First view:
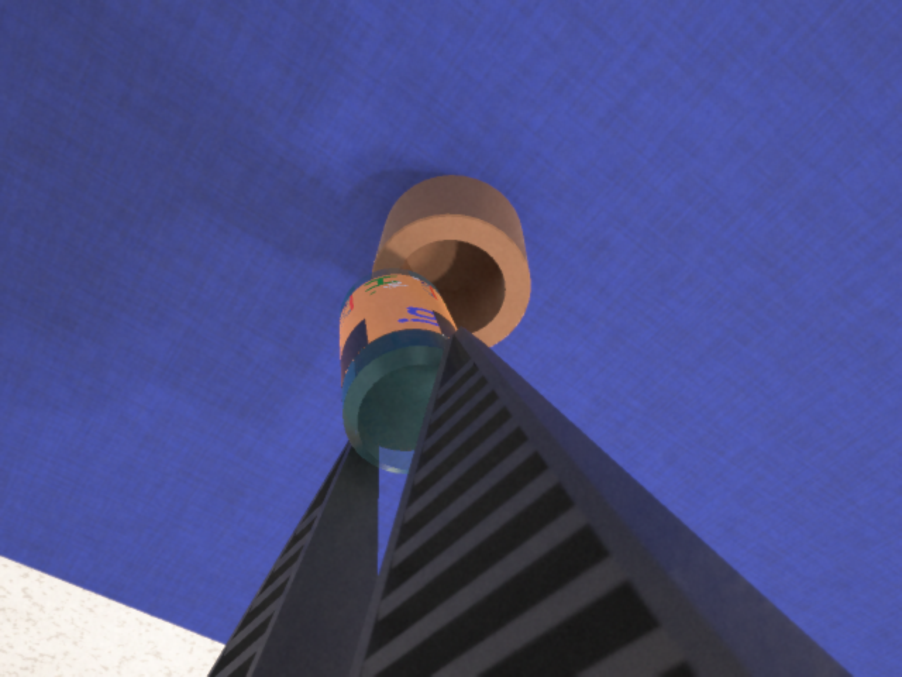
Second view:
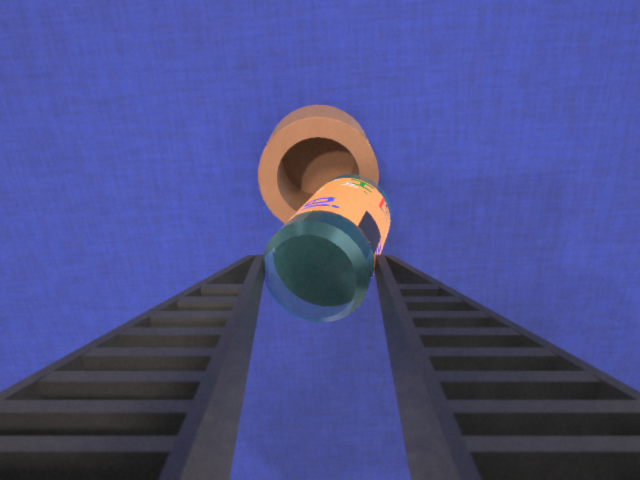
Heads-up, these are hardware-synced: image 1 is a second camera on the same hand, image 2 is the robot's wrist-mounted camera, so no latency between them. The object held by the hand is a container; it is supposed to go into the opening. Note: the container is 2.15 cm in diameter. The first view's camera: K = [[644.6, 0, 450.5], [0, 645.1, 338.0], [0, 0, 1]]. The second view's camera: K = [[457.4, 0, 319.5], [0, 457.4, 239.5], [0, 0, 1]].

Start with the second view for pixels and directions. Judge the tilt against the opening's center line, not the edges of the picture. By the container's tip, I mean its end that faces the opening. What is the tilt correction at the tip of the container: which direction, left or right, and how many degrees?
Left, 14°

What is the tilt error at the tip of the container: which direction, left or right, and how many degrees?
Right, 14°

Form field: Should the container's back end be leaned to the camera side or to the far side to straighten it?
The back end should be leaned 4° to the far side.

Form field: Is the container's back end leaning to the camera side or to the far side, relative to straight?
The back end leans 4° to the camera side.

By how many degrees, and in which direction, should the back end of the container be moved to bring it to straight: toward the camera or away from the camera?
4°, away from the camera

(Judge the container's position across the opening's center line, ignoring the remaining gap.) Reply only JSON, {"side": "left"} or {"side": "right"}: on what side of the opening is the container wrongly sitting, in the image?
{"side": "right"}

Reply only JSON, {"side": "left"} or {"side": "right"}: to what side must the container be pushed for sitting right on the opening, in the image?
{"side": "left"}

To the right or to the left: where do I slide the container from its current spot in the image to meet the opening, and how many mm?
To the left, 8.7 mm

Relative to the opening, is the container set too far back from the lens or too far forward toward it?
Too far back from the lens, 8.4 mm.

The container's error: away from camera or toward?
Away from the camera.
